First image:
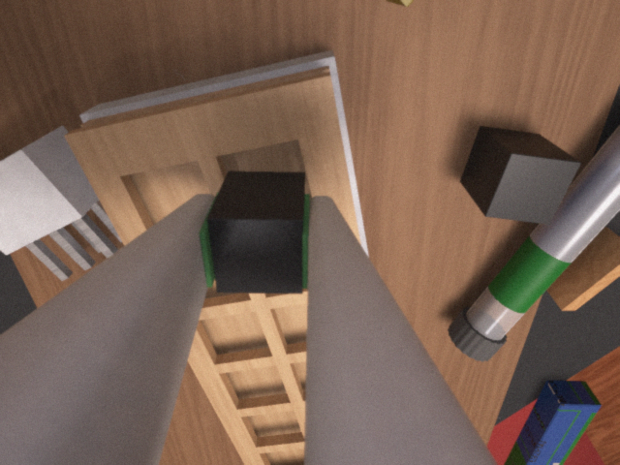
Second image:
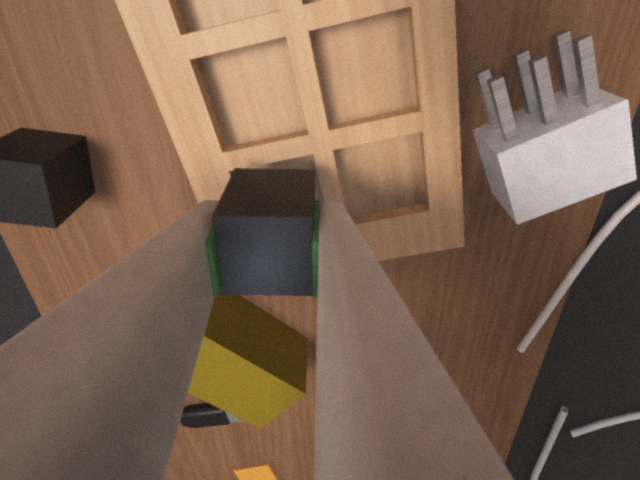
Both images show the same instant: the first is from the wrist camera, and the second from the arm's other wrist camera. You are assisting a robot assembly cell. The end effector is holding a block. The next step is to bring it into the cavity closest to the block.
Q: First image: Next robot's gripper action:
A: Twist the block 13 degrees counterclockwise, as seen from its tail end. Shift the block 1.4 mm left and 2.5 mm to the near side. Then slide it straight in.
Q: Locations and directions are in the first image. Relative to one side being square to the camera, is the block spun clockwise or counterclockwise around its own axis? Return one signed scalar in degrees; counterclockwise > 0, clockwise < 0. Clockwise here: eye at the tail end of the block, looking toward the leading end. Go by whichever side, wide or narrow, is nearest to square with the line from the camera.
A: 12
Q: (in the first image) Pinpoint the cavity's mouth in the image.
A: (267, 186)
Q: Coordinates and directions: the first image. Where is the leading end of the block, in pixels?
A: (268, 205)
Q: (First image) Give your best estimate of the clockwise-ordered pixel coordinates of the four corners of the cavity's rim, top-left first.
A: (215, 156), (298, 139), (316, 213), (240, 227)
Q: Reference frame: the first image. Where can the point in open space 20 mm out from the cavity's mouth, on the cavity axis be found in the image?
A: (260, 217)
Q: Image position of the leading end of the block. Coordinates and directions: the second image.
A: (276, 204)
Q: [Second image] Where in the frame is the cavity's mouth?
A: (281, 201)
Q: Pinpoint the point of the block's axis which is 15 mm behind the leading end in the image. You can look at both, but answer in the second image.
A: (271, 230)
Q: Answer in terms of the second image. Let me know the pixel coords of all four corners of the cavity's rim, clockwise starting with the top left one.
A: (228, 171), (313, 154), (330, 228), (254, 242)
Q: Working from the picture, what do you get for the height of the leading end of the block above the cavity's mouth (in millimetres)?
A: 7.7
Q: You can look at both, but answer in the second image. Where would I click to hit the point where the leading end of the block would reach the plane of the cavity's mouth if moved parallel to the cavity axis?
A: (279, 193)
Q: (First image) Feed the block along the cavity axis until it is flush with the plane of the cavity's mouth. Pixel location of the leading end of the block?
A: (270, 194)
